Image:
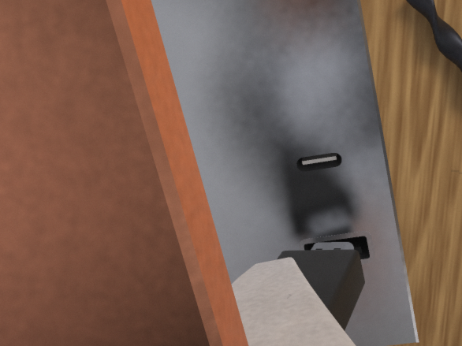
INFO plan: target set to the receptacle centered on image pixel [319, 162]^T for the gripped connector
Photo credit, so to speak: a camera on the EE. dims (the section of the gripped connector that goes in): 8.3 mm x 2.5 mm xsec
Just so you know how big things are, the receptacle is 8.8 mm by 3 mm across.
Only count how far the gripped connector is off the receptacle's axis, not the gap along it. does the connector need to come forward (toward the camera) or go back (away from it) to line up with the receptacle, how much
forward, 17 mm
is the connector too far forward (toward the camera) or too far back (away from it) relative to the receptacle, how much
too far back, 17 mm
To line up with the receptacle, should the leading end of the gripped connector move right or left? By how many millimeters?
3 mm left
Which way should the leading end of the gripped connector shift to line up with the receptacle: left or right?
left
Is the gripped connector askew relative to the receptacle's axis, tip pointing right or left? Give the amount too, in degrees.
16° right
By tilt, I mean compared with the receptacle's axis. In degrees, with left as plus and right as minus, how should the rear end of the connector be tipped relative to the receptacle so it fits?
-16°
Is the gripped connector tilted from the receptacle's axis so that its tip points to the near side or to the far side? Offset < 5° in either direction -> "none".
none
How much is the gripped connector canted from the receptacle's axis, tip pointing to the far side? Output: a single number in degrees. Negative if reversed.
1
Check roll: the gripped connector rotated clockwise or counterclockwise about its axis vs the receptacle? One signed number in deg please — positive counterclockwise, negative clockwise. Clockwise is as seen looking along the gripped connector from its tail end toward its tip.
2
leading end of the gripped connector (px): (333, 247)
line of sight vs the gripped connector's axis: 33°
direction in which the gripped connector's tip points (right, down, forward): [0.35, -0.20, 0.92]
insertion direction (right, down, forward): [0.07, -0.23, 0.97]
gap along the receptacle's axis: 2 mm
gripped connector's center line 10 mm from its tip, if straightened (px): (333, 278)
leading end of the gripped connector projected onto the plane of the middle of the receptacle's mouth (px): (333, 241)
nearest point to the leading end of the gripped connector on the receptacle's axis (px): (318, 167)
